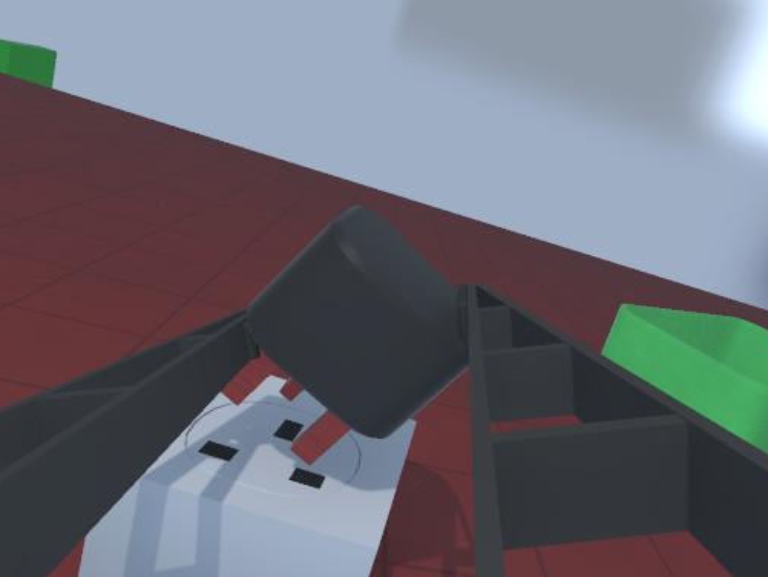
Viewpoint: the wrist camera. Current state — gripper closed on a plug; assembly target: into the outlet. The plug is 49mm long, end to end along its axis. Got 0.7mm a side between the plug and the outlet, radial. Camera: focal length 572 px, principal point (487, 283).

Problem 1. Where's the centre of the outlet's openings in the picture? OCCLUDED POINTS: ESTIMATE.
(278, 444)
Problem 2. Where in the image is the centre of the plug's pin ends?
(279, 404)
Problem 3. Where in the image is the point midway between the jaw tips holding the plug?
(370, 309)
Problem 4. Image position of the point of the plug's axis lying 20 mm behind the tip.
(333, 354)
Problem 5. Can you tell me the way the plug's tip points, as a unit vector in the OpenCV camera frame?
[-0.73, 0.66, 0.19]
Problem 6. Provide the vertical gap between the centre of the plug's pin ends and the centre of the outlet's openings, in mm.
10.8
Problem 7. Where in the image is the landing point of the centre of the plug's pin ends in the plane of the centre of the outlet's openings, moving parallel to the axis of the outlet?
(269, 441)
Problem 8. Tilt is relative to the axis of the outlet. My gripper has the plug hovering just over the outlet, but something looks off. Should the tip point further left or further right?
Further right.
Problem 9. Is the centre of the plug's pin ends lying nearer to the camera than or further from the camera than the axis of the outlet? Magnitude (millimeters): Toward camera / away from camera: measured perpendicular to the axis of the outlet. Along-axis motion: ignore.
0.7 mm further
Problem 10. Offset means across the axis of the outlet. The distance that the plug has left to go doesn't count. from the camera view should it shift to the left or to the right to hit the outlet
to the right
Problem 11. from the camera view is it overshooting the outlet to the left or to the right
to the left
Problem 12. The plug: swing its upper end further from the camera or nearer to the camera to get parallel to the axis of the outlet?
further
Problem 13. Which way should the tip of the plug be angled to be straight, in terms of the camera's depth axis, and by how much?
Toward the camera, 7.9°
